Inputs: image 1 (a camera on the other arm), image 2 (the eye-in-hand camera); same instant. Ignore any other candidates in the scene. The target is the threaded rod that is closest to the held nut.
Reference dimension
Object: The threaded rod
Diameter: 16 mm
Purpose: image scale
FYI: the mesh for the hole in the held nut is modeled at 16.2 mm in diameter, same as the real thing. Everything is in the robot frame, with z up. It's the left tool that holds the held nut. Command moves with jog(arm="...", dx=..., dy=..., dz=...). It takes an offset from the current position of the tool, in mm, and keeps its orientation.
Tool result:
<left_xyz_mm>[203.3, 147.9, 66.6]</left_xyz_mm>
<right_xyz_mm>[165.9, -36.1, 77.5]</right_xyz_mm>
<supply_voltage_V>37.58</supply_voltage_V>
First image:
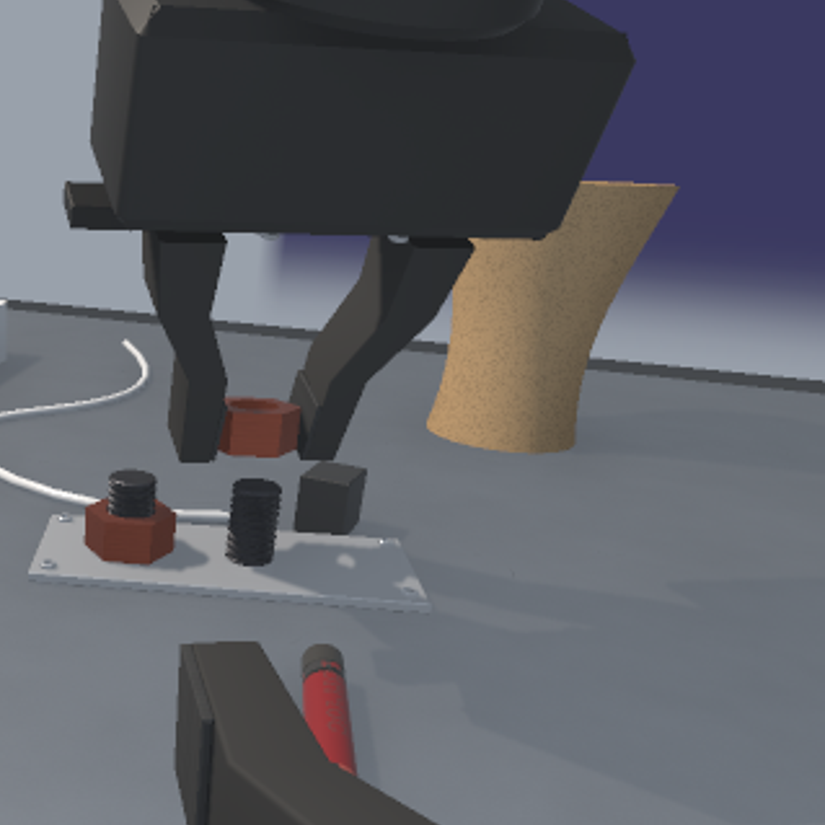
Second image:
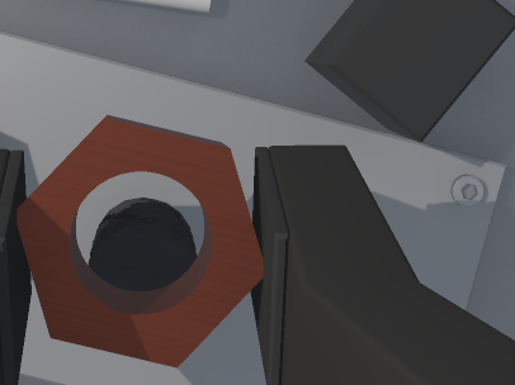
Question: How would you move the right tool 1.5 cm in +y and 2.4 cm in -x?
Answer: jog(arm="right", dx=-24.0, dy=15.0, dz=0.0)
